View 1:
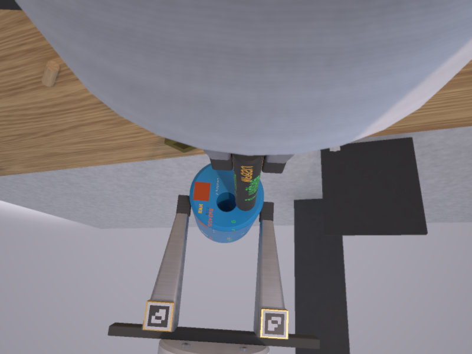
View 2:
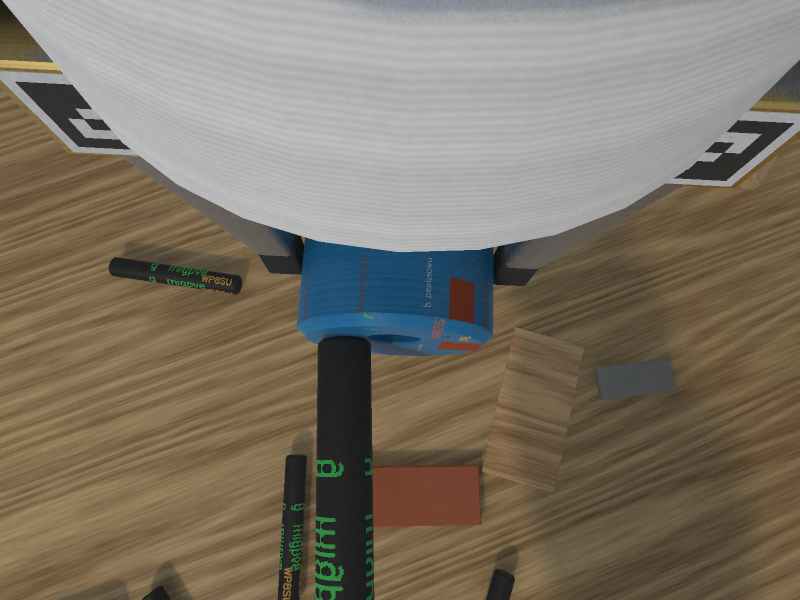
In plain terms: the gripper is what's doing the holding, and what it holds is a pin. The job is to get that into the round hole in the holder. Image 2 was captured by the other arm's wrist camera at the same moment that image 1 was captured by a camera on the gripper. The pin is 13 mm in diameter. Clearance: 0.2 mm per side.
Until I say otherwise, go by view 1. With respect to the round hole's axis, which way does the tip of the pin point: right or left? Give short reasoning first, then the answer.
Tip at (245, 201)
50 mm back along its center line: (246, 177)
If it were straight, that would be at (254, 176)
The difference has a component of 7.1 px left
At about 1.98 px/mm, that's 7.1 / 1.98 = 3.6 mm
Its tail end leans asin(3.6 / 50) = 4° that way, so its tip points right
Answer: right
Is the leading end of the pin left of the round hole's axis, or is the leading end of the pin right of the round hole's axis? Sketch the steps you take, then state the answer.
Tip at (245, 201), round hole at (226, 201)
Gap along the axis ≈ 0.6 mm
Pushed straight in, it lands at (245, 201)
Its miss has a component of 18.2 px right
Scale that way ≈ 1.52 px/mm
Offset = 18.2 / 1.52 = 12.0 mm
Answer: right
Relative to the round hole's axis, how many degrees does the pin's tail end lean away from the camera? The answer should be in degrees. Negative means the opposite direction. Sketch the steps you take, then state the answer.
If it were straight, the pin would be seen about 16° from end-on
It's seen about 14° from end-on
Its tail end leans 16 - 14 = 2° toward the camera, so its tip points away from the camera
Answer: -2
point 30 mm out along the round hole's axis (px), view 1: (228, 188)
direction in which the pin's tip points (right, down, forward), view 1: [0.01, 0.32, 0.95]
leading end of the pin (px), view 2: (344, 339)
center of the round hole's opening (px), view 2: (394, 339)
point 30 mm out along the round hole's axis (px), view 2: (387, 466)
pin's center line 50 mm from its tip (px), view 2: (344, 560)
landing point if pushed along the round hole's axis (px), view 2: (344, 337)
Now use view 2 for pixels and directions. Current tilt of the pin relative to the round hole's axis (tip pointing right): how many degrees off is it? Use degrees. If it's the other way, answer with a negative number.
-4
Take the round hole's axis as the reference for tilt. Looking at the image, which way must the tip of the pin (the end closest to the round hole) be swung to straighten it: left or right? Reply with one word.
right
